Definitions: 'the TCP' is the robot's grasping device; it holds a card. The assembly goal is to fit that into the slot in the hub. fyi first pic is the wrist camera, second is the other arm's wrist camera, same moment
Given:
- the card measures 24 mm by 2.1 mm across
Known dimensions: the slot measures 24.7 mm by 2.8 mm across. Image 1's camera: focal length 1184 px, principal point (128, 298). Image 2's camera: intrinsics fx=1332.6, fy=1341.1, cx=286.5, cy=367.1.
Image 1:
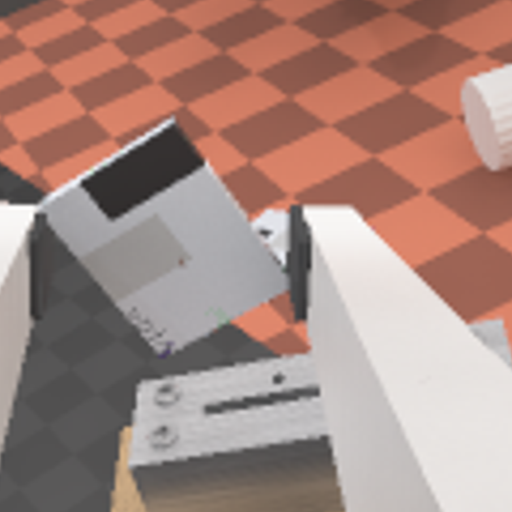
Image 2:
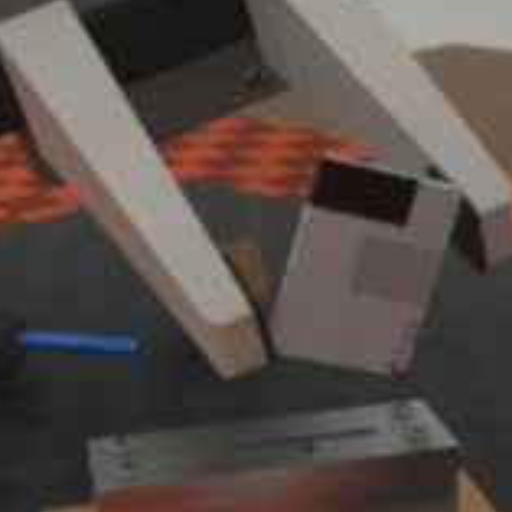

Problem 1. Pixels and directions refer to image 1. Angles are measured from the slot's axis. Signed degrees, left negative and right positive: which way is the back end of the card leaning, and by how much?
-18°
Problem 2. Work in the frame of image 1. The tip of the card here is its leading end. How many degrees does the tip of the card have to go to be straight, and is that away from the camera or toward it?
5°, away from the camera
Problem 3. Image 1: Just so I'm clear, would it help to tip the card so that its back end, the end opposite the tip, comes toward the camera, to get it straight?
Yes
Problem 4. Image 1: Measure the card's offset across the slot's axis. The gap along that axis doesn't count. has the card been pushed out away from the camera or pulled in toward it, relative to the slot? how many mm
pushed out away from the camera, 4 mm
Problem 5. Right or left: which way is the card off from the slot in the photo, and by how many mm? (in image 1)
Left, 4 mm
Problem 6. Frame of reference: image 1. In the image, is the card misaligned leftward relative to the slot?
Yes
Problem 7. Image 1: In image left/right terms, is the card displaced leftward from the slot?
Yes
